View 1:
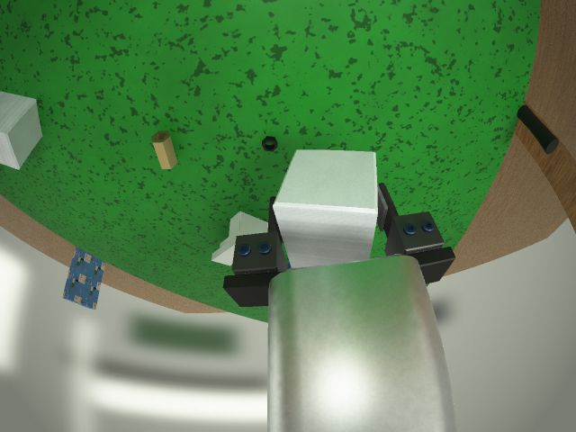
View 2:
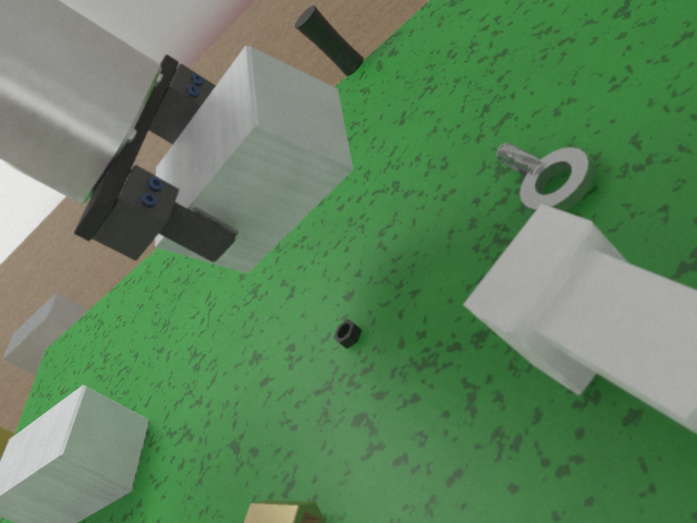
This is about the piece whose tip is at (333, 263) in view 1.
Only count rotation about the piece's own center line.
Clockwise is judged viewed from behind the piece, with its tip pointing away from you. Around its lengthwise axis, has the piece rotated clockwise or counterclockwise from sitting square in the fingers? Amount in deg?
Clockwise, 16°
